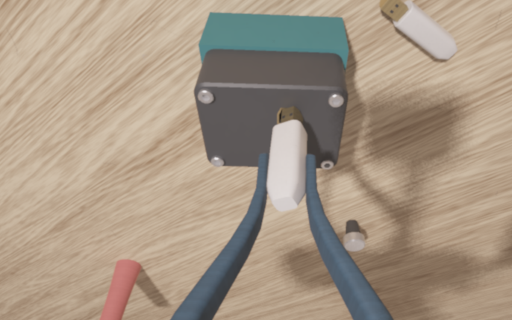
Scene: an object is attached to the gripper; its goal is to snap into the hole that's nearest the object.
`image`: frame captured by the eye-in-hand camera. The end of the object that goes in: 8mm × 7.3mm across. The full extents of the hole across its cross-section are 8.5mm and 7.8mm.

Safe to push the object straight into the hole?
No. Swing the object's back end 2° to the right, pivoting on its tip. Roll it 26° clockwise, as seen from its back end. Move the object 1.3 mm to the left and 2.0 mm away from the viewer. Then slide it straight in.
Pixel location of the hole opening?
(288, 116)
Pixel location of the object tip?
(291, 113)
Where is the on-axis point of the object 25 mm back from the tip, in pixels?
(288, 153)
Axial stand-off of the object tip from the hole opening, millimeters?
0.6 mm
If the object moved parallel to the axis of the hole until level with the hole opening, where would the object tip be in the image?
(291, 112)
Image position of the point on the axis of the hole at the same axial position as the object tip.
(288, 117)
